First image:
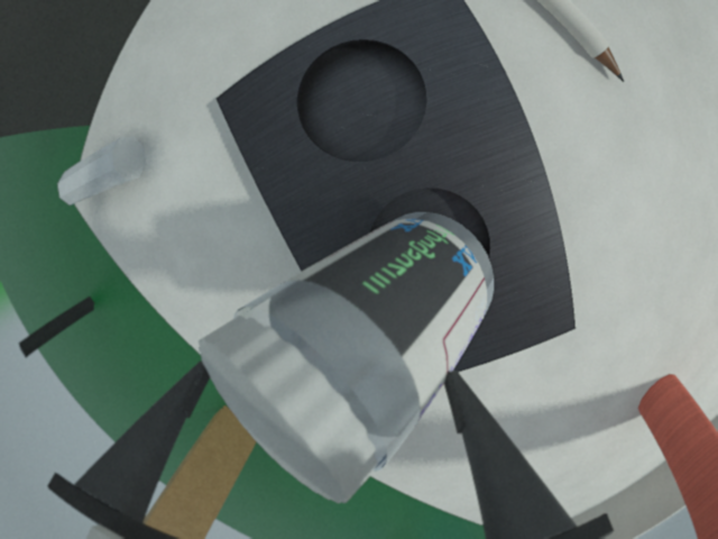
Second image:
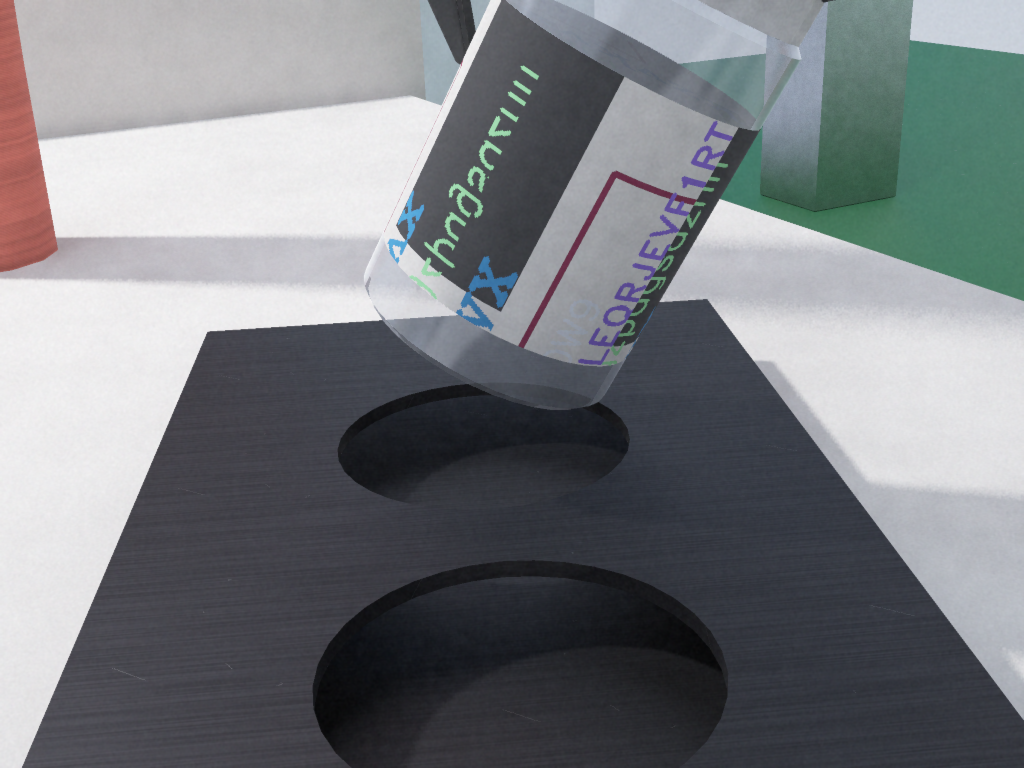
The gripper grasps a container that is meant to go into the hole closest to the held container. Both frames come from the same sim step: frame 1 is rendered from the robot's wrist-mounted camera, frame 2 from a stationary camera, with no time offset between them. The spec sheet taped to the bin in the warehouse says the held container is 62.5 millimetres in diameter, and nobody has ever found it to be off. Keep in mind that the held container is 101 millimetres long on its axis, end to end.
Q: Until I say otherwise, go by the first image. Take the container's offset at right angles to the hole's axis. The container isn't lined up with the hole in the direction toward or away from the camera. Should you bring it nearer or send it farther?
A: Nearer
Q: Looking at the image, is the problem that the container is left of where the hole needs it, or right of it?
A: It's left of it.
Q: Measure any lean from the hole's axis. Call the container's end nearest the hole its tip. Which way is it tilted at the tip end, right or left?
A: right
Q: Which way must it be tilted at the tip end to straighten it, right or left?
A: left
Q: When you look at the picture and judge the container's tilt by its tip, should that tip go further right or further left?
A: The tip should go further left.
